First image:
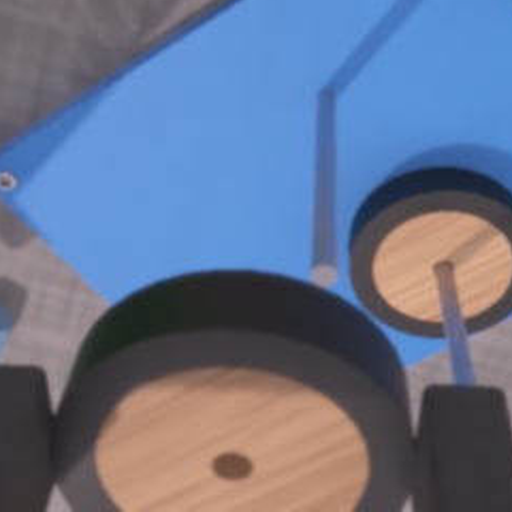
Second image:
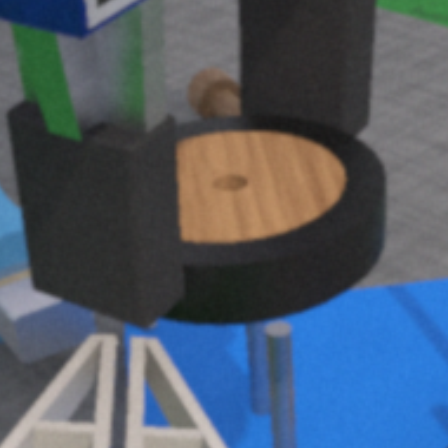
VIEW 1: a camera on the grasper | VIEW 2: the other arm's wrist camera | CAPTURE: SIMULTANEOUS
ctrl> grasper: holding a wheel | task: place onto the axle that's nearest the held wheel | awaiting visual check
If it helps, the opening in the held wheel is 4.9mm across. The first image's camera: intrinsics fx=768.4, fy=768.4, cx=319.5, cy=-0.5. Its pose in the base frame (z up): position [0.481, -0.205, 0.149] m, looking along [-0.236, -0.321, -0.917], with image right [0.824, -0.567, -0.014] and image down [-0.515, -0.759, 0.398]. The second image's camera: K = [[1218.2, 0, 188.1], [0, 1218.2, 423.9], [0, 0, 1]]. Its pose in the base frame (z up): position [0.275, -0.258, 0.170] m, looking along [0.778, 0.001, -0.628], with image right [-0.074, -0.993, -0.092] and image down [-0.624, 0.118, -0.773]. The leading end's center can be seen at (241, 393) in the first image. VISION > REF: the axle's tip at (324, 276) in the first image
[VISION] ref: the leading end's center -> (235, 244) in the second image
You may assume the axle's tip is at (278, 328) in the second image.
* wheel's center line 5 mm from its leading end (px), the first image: (236, 429)
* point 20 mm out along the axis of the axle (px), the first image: (322, 390)
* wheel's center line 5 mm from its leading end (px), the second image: (232, 212)
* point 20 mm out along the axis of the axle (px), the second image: (271, 217)
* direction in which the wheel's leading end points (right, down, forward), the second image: [0.09, 0.77, 0.63]
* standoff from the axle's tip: 21 mm
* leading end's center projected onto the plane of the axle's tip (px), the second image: (244, 363)
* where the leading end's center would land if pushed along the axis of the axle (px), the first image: (256, 272)
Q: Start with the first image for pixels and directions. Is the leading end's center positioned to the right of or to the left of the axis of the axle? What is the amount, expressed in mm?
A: 10 mm left
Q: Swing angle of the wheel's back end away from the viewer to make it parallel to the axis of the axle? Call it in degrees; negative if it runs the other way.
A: 0
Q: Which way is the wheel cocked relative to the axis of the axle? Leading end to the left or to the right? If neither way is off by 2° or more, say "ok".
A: ok
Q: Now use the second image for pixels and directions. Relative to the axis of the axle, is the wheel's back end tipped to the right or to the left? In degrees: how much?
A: 0°
